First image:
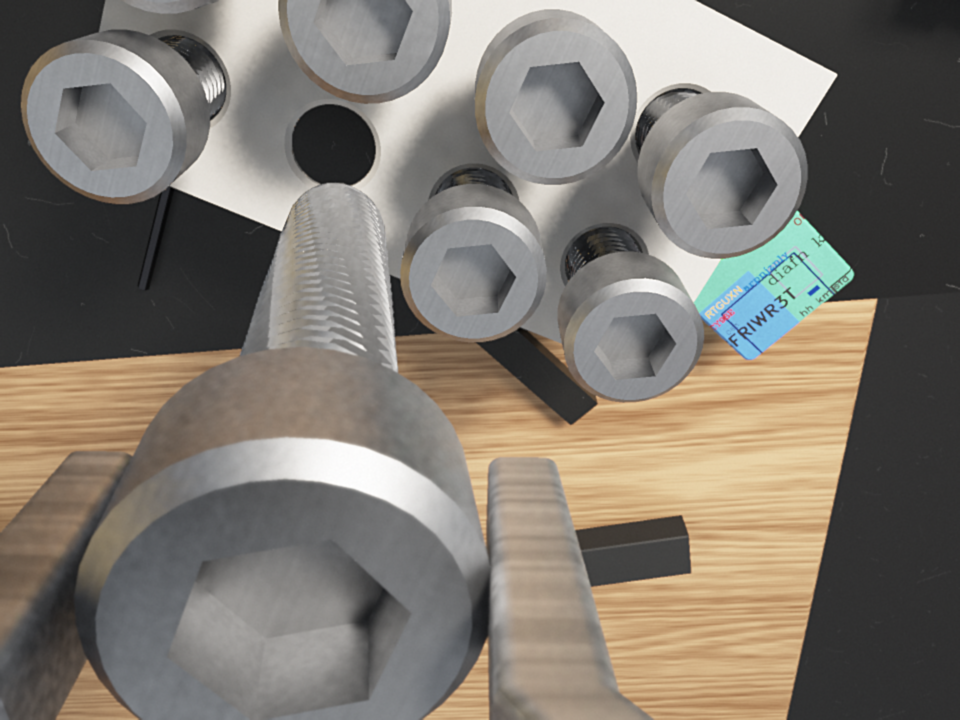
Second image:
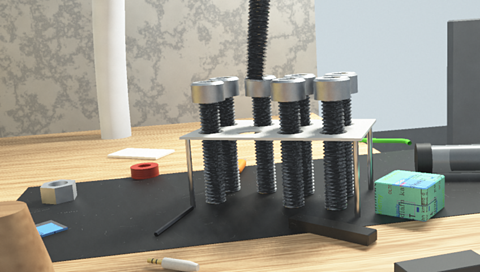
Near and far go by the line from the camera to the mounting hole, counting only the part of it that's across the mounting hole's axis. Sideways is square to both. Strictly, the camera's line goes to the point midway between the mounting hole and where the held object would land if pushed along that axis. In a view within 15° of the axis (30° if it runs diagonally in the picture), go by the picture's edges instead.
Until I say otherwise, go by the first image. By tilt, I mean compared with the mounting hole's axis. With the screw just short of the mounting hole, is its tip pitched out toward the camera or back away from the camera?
Back away from the camera
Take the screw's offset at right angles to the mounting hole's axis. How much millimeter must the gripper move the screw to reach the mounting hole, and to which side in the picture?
8.7 mm to the left
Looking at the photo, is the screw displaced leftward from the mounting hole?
No
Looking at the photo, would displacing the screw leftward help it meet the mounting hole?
Yes
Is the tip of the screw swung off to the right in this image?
No.
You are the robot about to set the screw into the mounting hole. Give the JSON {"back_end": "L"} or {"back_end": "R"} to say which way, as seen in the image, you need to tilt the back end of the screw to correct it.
{"back_end": "L"}
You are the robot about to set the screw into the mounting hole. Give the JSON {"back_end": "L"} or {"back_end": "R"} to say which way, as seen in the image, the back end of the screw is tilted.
{"back_end": "R"}
